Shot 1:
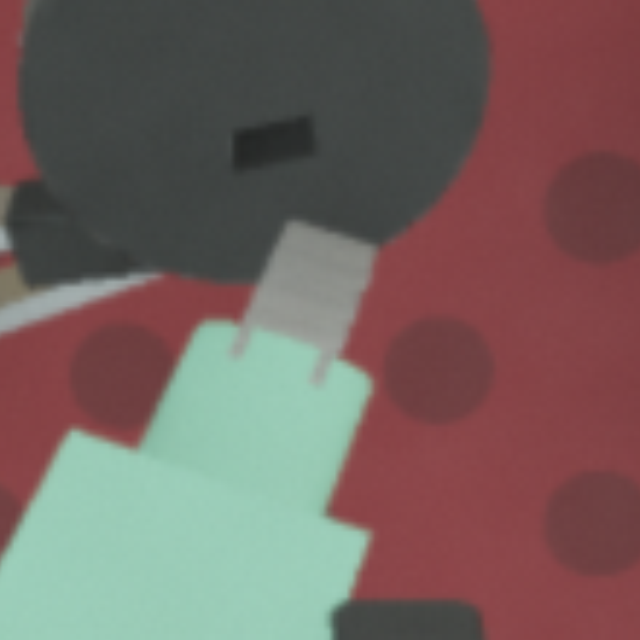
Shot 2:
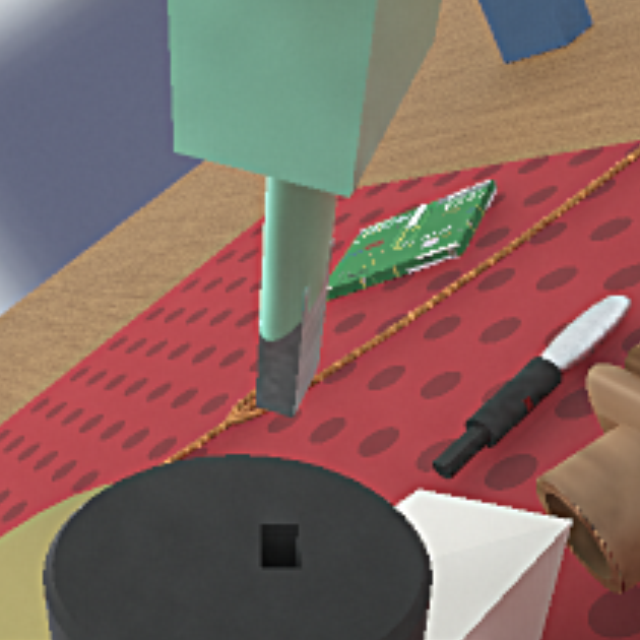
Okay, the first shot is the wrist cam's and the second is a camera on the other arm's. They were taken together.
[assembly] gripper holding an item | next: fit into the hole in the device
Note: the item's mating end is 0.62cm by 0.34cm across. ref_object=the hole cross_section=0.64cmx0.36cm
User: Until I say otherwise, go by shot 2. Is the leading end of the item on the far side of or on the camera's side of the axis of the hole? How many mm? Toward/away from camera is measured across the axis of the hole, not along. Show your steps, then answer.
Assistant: Shot 2: tip at [287, 387], hole at [280, 545]
Shot 1: tip at [329, 250], hole at [271, 144]
Let g be the gap along the axis, d the offset away from shot 2's camera, and s the offset to the right in shot 2
s ≈ 0.2 mm
In shot 2 it looks 13.3 mm out along the axis: 0.8 g + 0.6 d = 13.3
In shot 1 it looks 3.1 mm across the axis (right is positive): 1.0 d + 0.06 s = 3.1
Solving: g = 14.3 mm, d = 3.1 mm
=> far side, 3.1 mm
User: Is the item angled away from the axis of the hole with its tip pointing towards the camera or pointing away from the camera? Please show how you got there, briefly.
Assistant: If it were straight, the item would be seen about 63° from end-on
It's seen about 42° from end-on
Its back end leans 63 - 42 = 21° towards the camera, so its tip points away from the camera
=> away
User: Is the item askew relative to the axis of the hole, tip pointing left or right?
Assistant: left
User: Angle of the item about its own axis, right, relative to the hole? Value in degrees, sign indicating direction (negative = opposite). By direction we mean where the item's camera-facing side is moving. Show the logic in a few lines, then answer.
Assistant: Across its tip, its midline runs from [268, 382] to [306, 393]
Matched to the hole, that would run from [267, 387] to [307, 388]
So it's rolled about 22° left
=> -22
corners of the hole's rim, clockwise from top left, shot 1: [224, 133], [310, 114], [319, 154], [234, 172]
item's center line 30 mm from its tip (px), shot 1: [188, 578]
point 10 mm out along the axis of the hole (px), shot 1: [279, 220]
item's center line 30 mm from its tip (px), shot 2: [316, 44]
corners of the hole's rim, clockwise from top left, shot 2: [259, 524], [298, 524], [302, 567], [261, 567]
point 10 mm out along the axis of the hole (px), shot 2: [283, 450]
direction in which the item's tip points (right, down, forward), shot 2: [-0.02, 0.59, 0.81]
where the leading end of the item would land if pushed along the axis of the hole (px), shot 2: [282, 525]
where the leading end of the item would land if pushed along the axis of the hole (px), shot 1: [313, 139]
